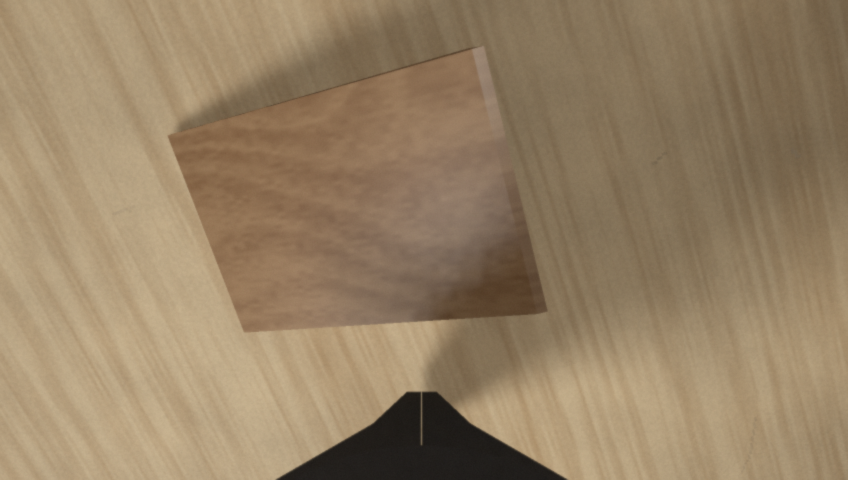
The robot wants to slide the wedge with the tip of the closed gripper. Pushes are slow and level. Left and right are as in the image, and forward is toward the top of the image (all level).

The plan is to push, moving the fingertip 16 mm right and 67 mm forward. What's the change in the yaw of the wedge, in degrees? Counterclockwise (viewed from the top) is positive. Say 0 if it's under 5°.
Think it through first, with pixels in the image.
The push goes from (421, 411) to (493, 139).
In the image, it goes mostly up.
The center of mass is at (388, 196). Projected to the push's height, it's at (390, 189).
The push's line passes right of the center of mass.
Pushing up, right of the center of mass, turns it counterclockwise.
Answer: 47
